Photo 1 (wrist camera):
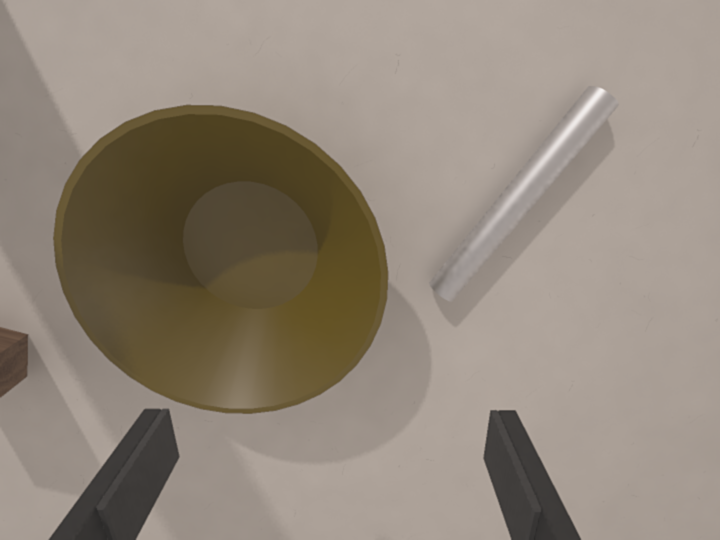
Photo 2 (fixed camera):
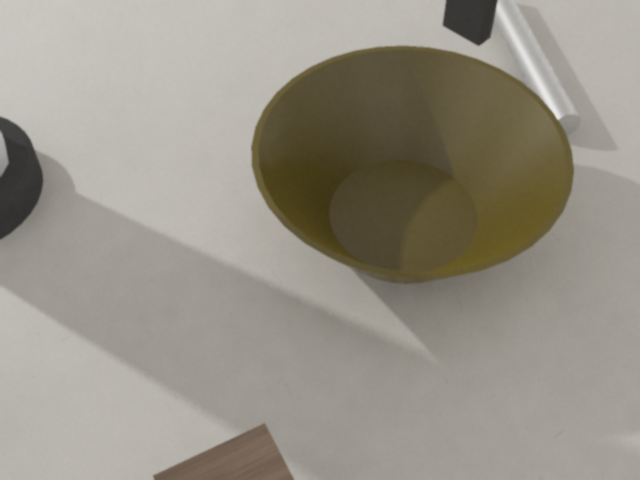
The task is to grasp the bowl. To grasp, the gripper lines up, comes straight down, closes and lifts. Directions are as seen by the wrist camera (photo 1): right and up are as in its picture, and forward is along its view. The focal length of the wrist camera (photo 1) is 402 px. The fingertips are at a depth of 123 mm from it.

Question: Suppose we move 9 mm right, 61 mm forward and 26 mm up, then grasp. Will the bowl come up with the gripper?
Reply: No.
